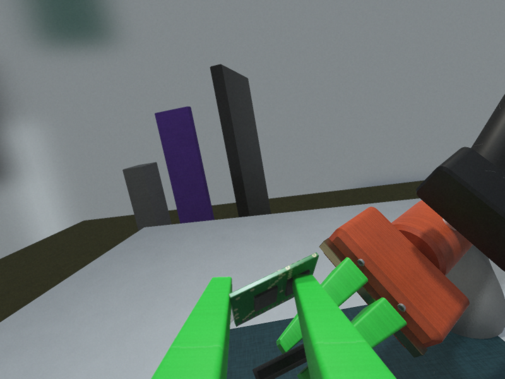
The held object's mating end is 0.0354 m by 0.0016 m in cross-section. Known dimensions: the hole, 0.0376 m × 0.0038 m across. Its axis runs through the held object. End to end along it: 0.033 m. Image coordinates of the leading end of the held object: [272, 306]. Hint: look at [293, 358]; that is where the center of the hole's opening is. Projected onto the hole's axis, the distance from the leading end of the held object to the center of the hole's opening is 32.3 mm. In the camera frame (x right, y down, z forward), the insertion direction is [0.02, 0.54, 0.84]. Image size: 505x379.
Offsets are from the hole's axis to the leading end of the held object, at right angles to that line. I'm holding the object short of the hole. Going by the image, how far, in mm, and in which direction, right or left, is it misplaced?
11 mm, left

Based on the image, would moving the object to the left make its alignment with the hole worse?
Yes

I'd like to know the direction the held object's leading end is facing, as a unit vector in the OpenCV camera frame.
[0.02, 0.65, 0.76]

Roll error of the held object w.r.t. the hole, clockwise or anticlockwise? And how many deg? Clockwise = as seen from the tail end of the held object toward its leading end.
Anticlockwise, 2°

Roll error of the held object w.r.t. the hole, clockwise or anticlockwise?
Anticlockwise

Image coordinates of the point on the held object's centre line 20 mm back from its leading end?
[274, 288]

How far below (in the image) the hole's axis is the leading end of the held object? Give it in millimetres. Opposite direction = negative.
-18

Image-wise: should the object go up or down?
Down

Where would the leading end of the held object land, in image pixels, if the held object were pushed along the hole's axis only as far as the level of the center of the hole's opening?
[269, 318]

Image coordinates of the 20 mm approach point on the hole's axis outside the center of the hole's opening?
[298, 355]

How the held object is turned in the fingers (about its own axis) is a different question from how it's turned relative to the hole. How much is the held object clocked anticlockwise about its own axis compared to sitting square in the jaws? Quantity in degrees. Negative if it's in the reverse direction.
24

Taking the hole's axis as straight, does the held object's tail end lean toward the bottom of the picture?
No
